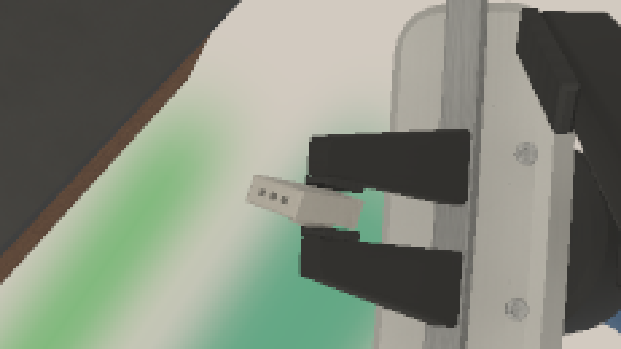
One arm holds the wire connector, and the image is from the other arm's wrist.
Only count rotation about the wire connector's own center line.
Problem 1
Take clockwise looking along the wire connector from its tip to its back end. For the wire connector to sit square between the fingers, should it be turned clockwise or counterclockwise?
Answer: Counterclockwise

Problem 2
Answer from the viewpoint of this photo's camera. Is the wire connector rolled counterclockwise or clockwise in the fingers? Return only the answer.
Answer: Clockwise

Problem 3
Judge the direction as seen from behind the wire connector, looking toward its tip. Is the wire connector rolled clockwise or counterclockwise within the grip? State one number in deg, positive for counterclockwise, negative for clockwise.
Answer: 15
